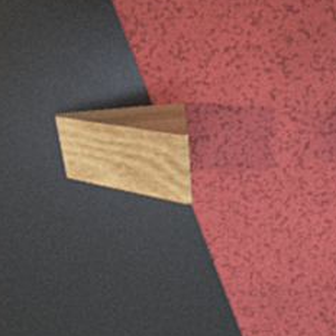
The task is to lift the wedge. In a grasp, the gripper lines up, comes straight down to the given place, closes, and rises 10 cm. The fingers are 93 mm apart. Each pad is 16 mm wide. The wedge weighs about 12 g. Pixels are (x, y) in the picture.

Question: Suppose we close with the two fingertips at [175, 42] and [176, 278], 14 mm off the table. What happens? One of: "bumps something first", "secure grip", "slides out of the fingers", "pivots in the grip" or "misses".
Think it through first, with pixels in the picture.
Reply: Way in: clear.
The fingers overlap it by 16 mm from their tips.
Width at the pads: 25 mm
Once gripped, the pads press on it head-on.
Weight: about 12 g
Center of mass: [139, 149], 13 mm horizontally from the middle of where it's gripped
The pads can hold that.
Answer: secure grip
